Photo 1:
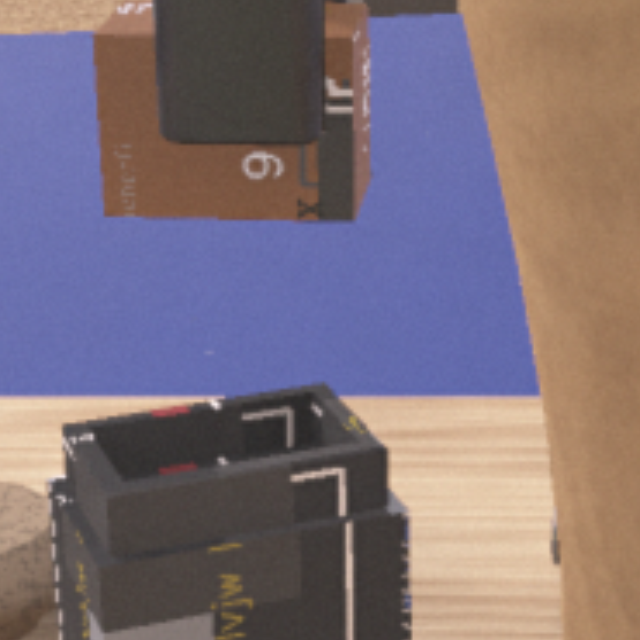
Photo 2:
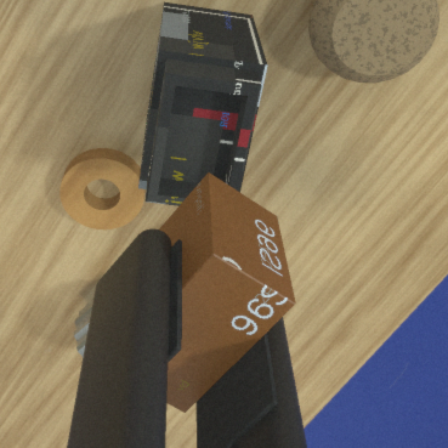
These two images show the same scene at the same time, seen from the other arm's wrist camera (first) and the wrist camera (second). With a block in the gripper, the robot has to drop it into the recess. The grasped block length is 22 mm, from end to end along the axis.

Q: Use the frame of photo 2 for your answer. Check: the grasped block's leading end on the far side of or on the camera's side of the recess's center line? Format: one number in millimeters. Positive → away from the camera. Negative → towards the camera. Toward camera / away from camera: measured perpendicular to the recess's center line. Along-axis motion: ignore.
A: 2.8
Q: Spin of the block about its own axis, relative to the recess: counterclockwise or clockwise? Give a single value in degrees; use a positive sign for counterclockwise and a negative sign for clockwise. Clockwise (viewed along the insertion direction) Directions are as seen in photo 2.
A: -28
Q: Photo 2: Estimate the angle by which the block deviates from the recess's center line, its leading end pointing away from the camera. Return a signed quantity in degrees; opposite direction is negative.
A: 0
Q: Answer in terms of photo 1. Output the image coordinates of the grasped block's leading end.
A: (240, 198)
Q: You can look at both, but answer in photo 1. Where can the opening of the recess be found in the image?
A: (222, 434)
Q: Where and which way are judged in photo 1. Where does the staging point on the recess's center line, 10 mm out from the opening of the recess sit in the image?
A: (218, 360)
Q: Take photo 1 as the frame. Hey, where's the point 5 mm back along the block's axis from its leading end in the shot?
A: (238, 157)
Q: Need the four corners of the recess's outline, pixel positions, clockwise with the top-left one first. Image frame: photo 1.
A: (87, 428), (312, 391), (359, 441), (123, 481)
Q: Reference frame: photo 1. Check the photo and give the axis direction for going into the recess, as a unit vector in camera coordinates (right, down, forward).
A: [0.02, 0.92, 0.39]
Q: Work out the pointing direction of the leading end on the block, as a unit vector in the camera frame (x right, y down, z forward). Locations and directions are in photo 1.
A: [0.02, 0.92, 0.39]
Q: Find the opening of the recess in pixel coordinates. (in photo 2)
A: (201, 146)
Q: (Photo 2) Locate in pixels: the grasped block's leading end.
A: (196, 245)
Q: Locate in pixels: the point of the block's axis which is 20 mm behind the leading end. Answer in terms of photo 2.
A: (198, 330)
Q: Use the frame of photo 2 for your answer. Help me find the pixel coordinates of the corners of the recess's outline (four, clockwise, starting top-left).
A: (175, 85), (247, 95), (225, 203), (157, 194)
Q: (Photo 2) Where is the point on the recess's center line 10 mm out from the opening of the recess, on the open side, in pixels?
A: (202, 171)
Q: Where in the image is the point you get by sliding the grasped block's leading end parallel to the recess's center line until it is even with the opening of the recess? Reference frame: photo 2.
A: (194, 157)
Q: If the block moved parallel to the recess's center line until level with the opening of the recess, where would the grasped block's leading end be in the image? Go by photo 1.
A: (249, 434)
